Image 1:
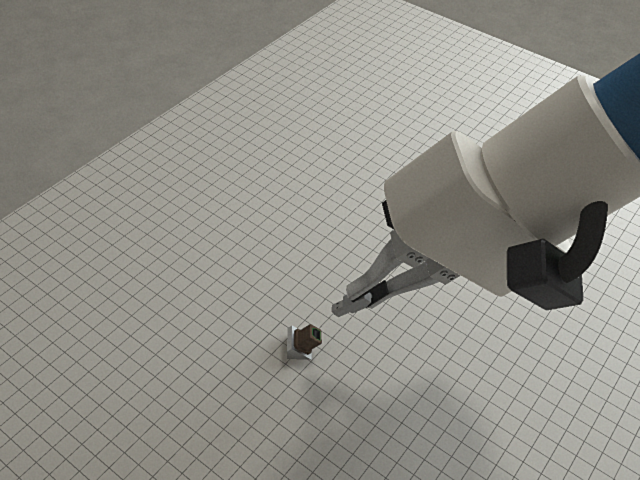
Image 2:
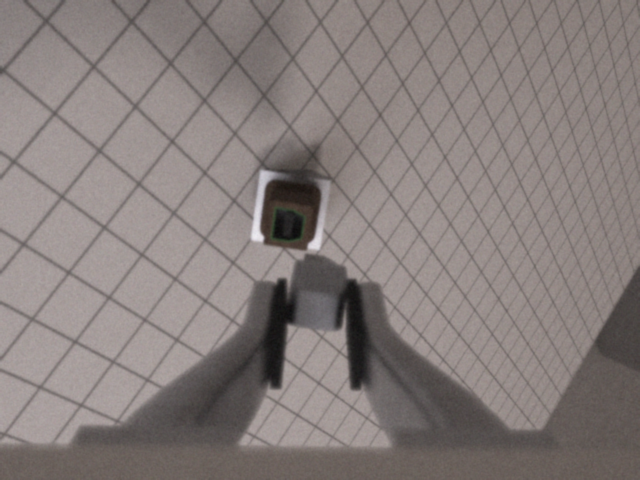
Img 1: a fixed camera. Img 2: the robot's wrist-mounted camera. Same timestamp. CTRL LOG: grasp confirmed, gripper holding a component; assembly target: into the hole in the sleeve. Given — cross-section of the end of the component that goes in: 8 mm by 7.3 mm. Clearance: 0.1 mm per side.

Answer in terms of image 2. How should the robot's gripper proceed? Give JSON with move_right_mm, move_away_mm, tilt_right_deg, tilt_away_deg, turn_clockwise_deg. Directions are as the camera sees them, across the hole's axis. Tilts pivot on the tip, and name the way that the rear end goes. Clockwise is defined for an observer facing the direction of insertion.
{"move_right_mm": -8.1, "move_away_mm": -2.6, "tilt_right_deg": 2, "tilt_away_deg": 7, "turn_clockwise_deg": 1}

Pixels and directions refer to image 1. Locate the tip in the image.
(334, 310)

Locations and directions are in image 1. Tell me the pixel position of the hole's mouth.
(316, 333)

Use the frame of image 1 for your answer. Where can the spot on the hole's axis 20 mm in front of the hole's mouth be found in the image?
(335, 321)

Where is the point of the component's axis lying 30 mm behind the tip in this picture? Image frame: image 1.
(367, 296)

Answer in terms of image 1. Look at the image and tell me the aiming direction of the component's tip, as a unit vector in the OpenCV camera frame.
[-0.72, 0.38, 0.58]

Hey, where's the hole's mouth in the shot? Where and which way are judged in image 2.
(288, 225)

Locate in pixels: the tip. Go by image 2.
(318, 272)

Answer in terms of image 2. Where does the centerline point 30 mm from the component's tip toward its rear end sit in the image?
(316, 310)

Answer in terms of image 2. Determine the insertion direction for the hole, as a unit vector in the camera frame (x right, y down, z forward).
[-0.01, -0.29, 0.96]

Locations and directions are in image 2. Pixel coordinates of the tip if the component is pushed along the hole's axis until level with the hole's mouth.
(318, 237)

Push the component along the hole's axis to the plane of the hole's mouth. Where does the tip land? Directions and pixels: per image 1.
(307, 326)

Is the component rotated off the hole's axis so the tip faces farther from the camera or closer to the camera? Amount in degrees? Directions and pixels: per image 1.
Farther, 3.3°
